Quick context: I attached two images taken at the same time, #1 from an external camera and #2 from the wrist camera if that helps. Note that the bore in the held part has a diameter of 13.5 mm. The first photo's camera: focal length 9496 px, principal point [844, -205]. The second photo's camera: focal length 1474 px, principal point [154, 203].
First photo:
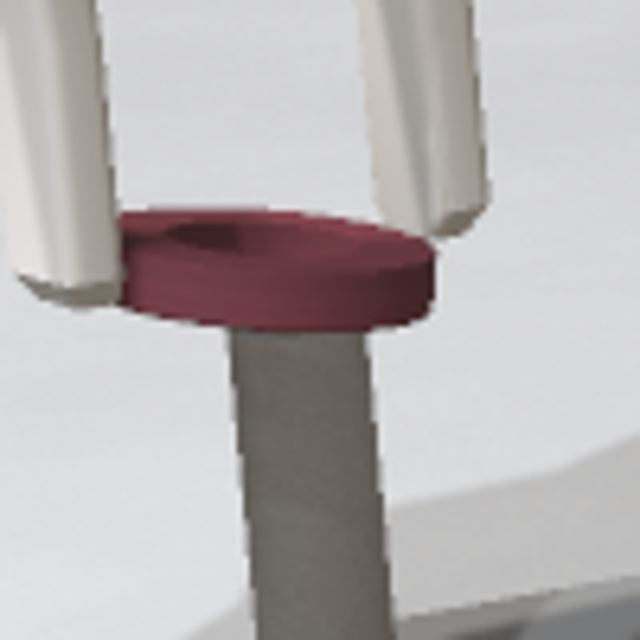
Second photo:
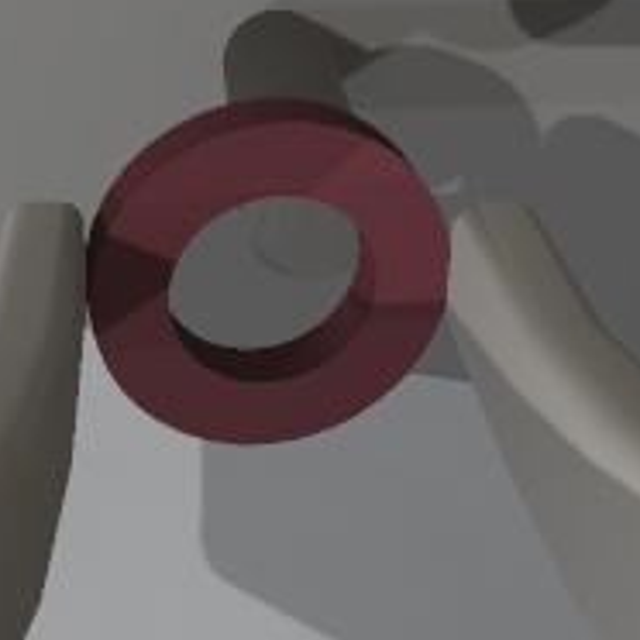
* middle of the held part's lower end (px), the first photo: [260, 300]
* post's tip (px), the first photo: [296, 323]
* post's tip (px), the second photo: [312, 215]
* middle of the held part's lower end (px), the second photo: [259, 260]
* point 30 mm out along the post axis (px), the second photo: [371, 467]
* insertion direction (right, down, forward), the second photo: [0.00, -0.39, 0.92]
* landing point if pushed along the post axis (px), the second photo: [257, 244]
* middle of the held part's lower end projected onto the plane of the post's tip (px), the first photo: [263, 337]
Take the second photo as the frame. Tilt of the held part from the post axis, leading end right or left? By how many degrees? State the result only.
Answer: 8° left
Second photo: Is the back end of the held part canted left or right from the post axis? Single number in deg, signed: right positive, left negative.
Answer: 8
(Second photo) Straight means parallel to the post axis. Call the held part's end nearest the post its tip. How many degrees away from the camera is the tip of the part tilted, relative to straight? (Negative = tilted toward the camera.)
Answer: -5°
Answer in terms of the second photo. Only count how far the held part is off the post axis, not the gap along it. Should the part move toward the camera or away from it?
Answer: toward
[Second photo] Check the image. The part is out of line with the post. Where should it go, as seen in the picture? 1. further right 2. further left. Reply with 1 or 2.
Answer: 1
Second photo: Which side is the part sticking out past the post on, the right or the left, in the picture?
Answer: left
